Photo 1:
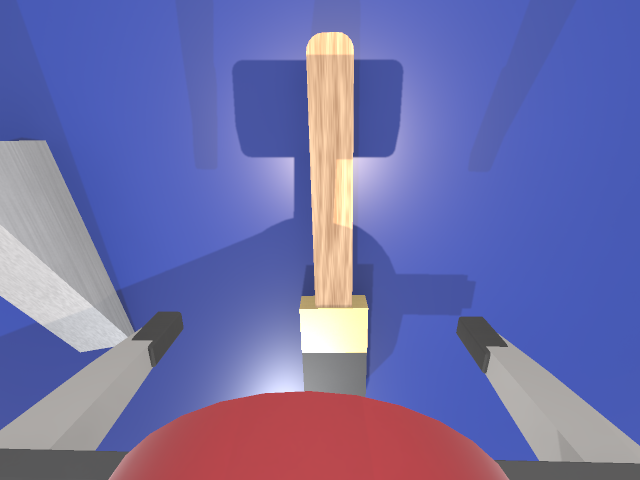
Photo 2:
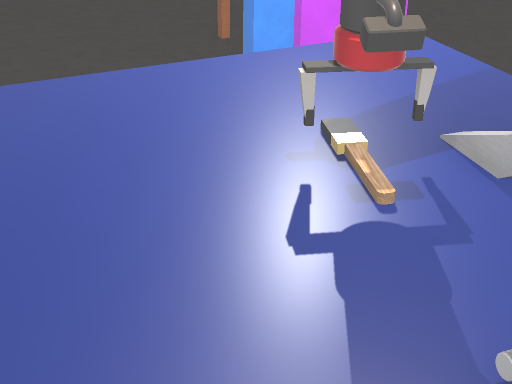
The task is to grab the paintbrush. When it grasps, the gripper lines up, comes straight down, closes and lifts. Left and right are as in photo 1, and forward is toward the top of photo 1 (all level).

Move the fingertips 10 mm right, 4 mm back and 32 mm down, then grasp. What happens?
It's held firmly, and lifts cleanly.
